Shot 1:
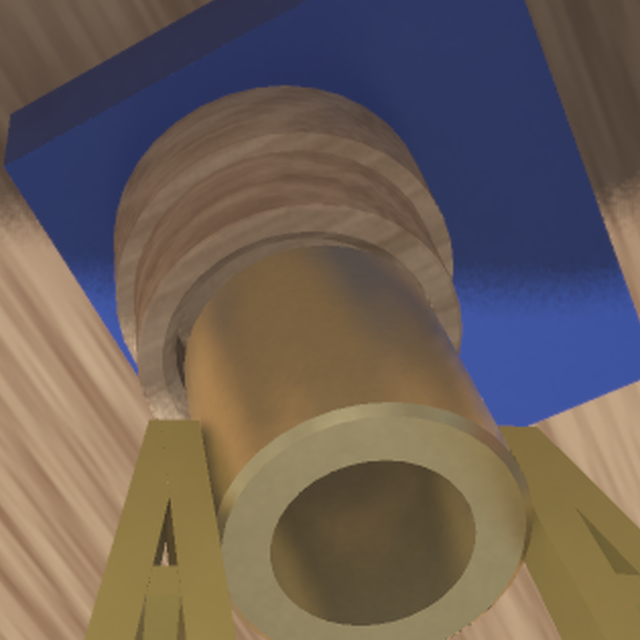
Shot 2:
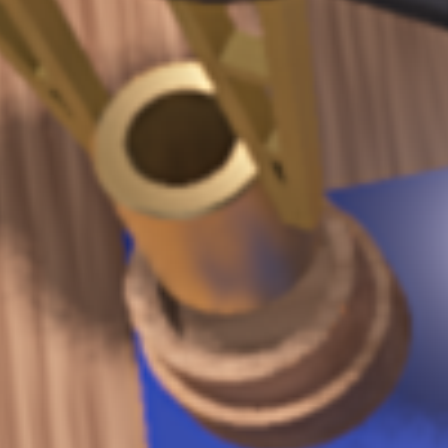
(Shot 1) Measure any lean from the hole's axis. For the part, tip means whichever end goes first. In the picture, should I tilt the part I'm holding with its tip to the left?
No

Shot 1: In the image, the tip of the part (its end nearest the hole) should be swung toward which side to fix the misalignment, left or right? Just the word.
right

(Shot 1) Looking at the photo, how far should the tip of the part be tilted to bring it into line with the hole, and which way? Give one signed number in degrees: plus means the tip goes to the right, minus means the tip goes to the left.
1.8°

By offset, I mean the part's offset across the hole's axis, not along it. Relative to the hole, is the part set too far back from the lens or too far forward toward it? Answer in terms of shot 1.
Too far forward toward the lens, 3.1 mm.

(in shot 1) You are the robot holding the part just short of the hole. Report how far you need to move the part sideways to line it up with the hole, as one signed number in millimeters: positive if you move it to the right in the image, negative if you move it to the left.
-1.0 mm

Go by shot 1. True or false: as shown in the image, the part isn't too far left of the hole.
True

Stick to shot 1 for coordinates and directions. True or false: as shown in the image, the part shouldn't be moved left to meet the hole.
False

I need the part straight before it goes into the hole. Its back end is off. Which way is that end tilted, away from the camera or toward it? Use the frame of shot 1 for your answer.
Toward the camera.

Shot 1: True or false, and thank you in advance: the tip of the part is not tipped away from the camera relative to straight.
False

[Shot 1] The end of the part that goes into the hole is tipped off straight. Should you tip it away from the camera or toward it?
toward
